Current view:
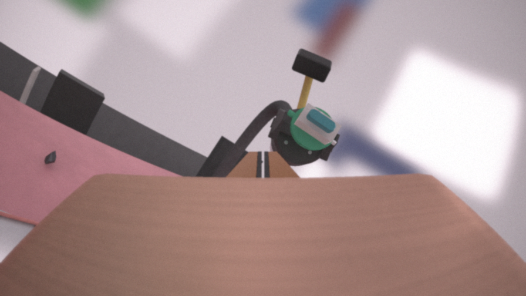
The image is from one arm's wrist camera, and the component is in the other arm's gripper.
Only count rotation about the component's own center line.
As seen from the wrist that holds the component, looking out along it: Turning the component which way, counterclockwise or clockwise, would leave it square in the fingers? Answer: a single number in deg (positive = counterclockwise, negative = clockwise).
-12
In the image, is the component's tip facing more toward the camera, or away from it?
Toward
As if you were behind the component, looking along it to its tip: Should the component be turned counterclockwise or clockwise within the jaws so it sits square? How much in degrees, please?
Clockwise, 12°
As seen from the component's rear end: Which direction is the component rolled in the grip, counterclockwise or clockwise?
Counterclockwise
